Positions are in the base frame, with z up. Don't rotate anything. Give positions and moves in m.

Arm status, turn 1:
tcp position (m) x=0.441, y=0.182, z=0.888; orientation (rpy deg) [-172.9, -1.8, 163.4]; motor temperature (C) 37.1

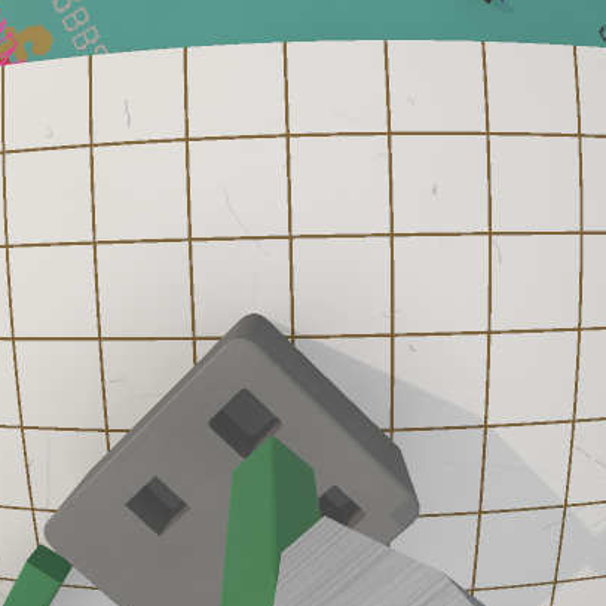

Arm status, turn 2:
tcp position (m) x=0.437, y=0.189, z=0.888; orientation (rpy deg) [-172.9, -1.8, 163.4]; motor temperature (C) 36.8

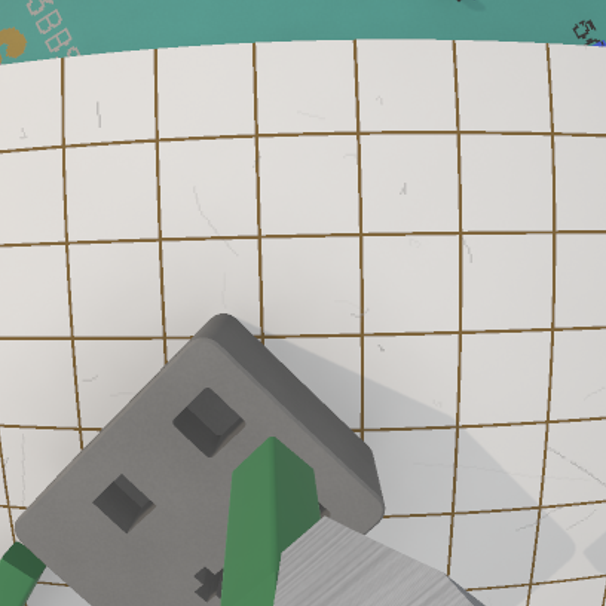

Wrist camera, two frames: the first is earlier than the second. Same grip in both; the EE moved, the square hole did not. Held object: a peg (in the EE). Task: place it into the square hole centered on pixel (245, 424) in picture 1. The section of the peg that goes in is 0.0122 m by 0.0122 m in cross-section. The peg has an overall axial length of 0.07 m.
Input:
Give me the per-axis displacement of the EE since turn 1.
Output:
x=-0.004, y=0.007, z=0.000
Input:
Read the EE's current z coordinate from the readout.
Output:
0.888 m
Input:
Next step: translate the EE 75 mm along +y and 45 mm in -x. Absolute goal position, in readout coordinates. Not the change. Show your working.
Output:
Now at x=0.437, y=0.189, z=0.888
Move by x=-0.045, y=0.075, z=0.000
x: 0.437 - 0.045 = 0.392
y: 0.189 + 0.075 = 0.264
z: 0.888 + 0.000 = 0.888
Answer: x=0.392, y=0.264, z=0.888
